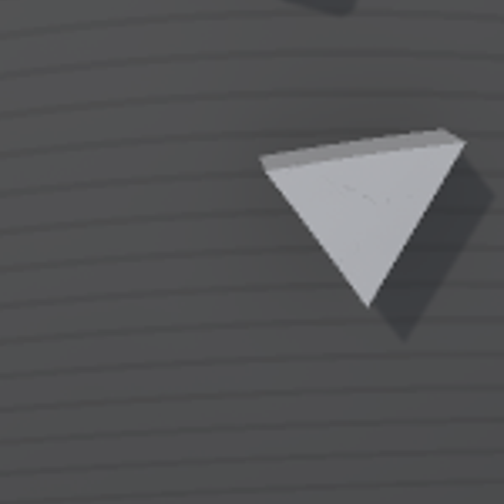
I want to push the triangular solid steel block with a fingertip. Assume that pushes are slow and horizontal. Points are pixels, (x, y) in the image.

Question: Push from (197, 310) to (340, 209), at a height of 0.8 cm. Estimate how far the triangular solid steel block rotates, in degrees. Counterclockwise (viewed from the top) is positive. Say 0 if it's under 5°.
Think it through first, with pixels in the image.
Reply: In the image, it goes mostly right.
The center of mass is at (359, 197).
The push's line passes through the center of mass.
Pushing right, through the center of mass, slides it with almost no turn.
Answer: 0
